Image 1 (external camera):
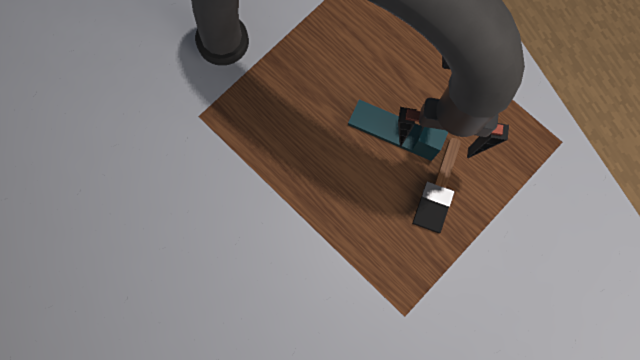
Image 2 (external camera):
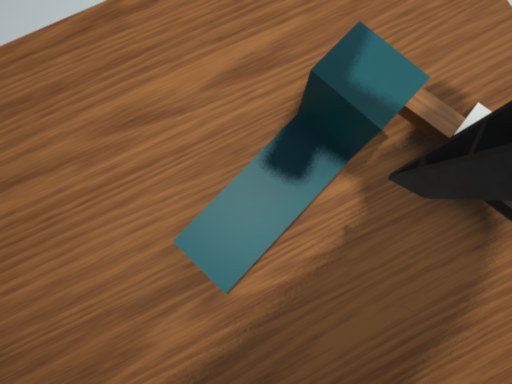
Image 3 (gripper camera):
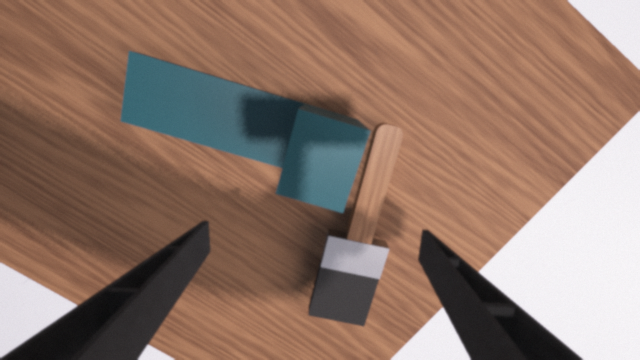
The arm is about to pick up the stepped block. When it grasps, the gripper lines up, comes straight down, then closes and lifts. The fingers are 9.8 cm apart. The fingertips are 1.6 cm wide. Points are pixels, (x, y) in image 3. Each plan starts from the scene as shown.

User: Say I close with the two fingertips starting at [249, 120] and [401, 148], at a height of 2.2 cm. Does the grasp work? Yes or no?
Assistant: Yes

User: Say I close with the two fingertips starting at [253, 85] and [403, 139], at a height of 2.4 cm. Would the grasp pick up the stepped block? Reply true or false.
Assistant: true

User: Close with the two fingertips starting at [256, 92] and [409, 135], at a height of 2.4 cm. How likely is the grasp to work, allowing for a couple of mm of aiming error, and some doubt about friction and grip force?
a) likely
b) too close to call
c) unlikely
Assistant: a

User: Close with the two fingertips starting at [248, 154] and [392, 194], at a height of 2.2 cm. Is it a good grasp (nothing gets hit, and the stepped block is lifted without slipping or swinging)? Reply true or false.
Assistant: true

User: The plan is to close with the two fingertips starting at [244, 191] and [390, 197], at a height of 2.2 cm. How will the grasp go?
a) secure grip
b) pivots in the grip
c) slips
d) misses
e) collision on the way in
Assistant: c

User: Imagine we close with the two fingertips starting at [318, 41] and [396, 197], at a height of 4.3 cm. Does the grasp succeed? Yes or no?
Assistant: No

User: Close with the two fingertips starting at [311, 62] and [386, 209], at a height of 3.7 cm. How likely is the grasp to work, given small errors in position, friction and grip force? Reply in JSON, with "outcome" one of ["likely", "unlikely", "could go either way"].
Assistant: {"outcome": "unlikely"}

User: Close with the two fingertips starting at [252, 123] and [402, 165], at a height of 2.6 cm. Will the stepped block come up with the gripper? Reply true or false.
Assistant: true
